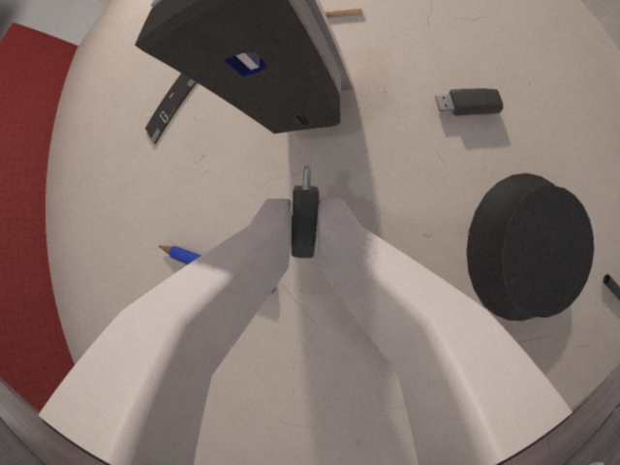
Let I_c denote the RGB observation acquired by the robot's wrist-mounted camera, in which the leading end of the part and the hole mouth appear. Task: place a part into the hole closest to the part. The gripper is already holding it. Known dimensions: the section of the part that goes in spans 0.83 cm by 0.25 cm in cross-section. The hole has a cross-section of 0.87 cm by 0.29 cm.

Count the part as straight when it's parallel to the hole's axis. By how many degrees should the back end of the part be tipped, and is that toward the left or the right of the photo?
2°, toward the right.

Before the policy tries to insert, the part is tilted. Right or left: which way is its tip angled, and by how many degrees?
Right, 2 degrees

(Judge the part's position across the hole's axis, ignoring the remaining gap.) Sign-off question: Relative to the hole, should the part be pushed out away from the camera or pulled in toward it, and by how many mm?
Out away from the camera, 2.1 mm

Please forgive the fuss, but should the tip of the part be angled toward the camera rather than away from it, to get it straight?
No

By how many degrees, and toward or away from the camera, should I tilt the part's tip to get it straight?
20 degrees, away from the camera.

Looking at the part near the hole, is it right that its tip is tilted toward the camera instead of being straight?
Yes

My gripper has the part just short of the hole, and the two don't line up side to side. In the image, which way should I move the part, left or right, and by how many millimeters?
Left, 1.7 mm
